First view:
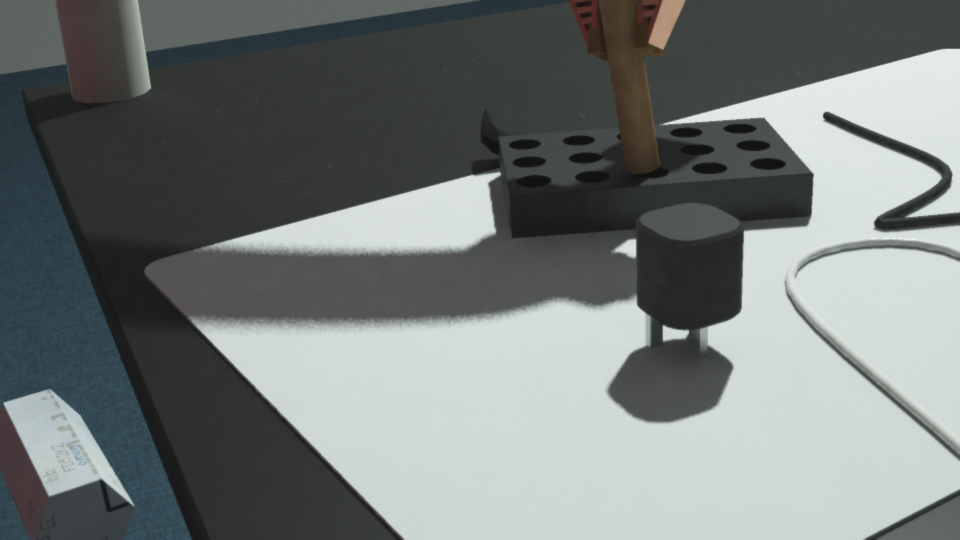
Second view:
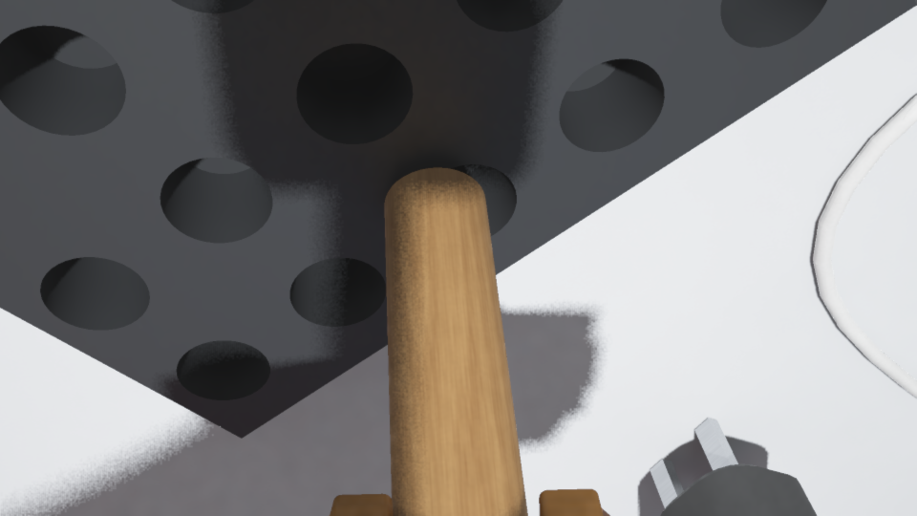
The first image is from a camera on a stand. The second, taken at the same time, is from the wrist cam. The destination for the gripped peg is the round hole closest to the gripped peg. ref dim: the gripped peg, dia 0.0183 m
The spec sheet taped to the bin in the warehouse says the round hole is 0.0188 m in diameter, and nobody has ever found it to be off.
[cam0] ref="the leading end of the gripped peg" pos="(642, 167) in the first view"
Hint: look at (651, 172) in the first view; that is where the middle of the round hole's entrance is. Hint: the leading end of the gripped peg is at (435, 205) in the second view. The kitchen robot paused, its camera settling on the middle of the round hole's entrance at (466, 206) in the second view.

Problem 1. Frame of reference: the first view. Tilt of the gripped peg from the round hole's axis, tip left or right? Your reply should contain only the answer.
right

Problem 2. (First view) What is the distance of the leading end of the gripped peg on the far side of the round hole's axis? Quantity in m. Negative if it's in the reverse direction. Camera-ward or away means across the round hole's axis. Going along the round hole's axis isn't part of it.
0.0047

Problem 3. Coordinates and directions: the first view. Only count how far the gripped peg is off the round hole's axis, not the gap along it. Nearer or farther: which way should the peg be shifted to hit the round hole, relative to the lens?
Nearer

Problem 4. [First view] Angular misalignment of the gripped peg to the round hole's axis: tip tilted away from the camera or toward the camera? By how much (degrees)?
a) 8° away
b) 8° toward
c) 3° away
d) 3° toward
c

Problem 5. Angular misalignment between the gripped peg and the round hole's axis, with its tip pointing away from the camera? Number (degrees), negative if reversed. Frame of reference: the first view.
3
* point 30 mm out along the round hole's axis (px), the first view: (650, 118)
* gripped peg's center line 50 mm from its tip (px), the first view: (629, 79)
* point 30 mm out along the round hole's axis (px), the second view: (499, 323)
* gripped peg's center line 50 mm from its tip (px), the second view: (455, 454)
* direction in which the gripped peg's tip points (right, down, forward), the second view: [-0.07, -0.75, 0.66]
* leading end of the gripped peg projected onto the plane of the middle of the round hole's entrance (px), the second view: (434, 200)
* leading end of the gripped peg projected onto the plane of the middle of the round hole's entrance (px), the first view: (642, 169)
